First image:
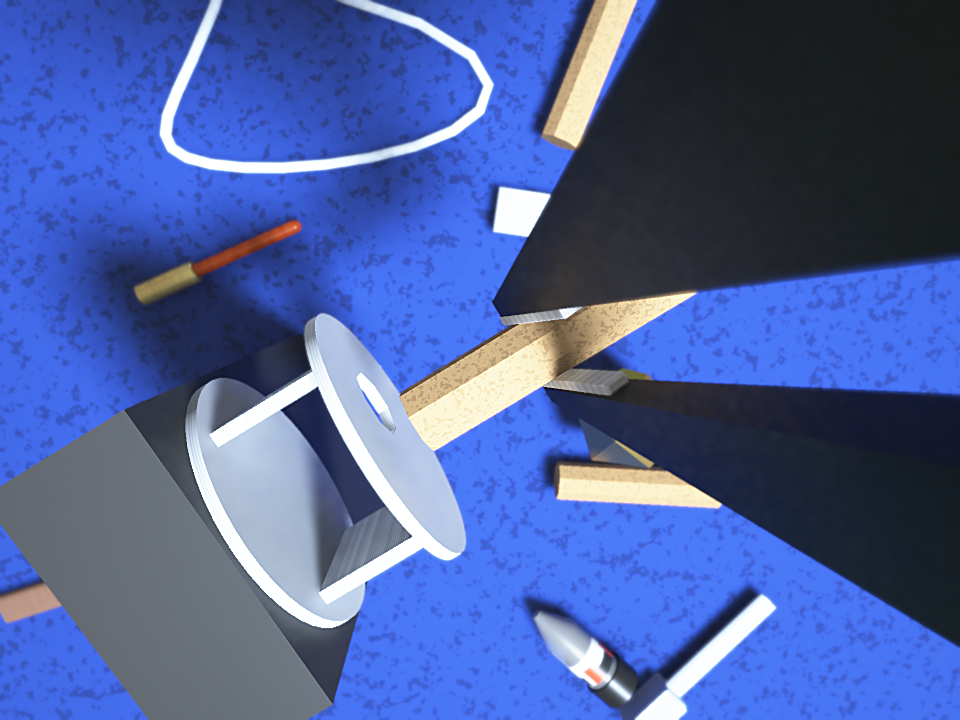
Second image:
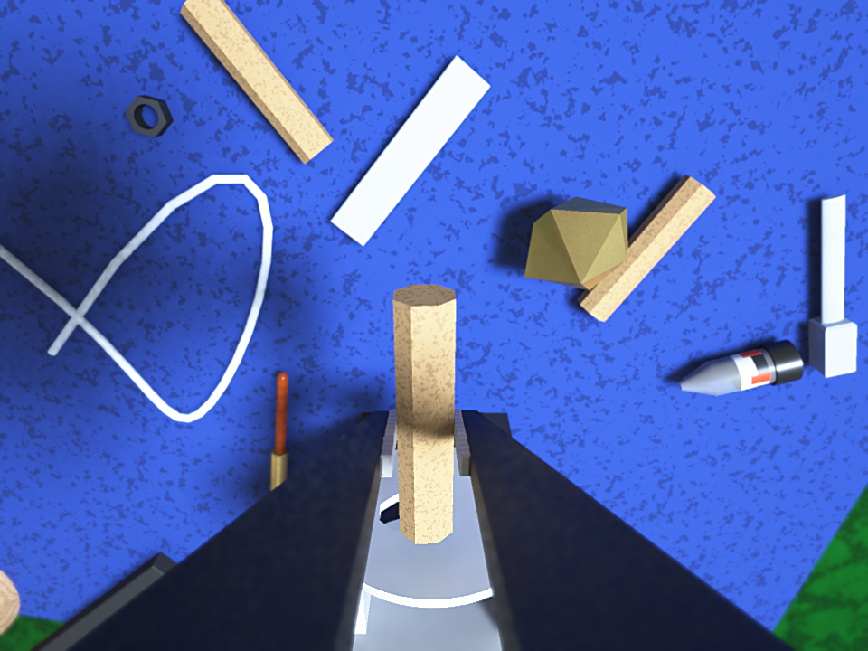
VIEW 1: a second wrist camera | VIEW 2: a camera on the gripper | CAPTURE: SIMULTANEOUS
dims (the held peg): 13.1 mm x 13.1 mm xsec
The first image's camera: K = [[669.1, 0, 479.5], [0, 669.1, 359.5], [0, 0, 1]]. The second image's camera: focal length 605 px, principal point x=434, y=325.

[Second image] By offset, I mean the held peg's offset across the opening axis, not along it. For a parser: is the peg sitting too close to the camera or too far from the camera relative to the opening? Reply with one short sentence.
It is too close to the camera.
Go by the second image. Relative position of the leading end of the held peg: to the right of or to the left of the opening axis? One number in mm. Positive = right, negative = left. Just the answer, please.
5
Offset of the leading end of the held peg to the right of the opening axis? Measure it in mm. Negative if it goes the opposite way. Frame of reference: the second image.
5
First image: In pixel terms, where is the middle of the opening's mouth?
x=377, y=403
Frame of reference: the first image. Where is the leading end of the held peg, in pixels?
x=417, y=420
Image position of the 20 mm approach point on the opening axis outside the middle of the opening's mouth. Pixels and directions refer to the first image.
x=452, y=357
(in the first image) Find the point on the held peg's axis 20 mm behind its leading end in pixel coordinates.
x=500, y=370
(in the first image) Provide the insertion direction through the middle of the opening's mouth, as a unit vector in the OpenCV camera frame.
[-0.85, 0.52, 0.04]
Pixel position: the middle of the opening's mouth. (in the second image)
x=406, y=511
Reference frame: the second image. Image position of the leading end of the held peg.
x=426, y=524
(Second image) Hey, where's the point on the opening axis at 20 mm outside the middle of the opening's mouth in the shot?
x=405, y=452
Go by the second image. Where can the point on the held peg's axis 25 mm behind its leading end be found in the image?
x=425, y=442
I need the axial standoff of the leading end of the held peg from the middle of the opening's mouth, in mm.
8
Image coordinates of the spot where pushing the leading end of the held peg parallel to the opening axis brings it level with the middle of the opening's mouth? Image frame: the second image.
x=426, y=548
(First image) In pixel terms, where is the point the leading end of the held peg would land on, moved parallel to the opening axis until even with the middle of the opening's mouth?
x=384, y=440
